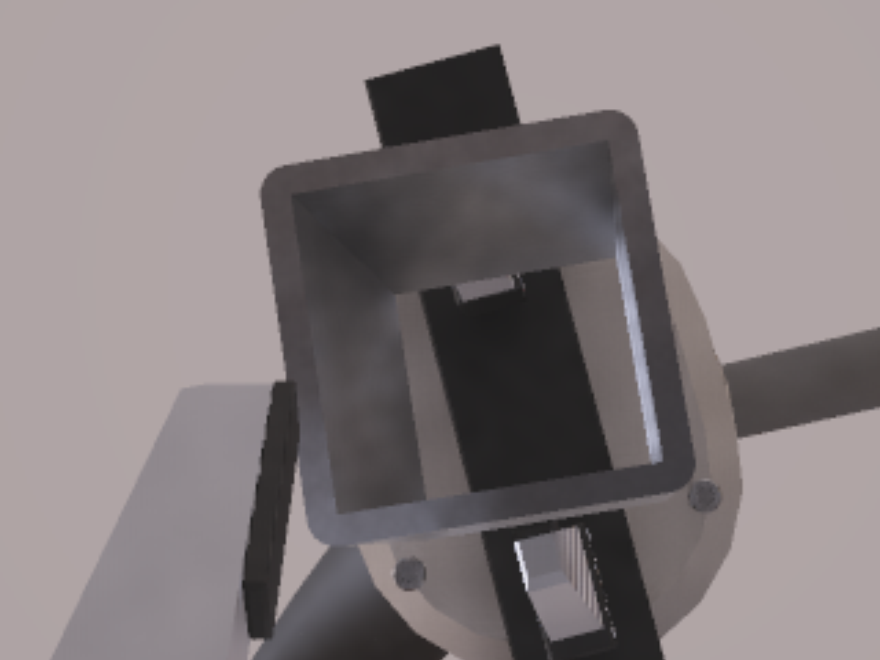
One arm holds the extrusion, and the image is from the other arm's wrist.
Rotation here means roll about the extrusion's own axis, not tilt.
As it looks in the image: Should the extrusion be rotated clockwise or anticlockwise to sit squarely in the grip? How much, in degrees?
5.5 degrees anticlockwise
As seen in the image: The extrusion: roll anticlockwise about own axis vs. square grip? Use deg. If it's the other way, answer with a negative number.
-5.5
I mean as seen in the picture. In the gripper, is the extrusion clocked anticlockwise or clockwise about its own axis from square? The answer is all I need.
Clockwise
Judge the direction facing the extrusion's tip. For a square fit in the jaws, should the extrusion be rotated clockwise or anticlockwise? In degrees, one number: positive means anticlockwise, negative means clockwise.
5.5
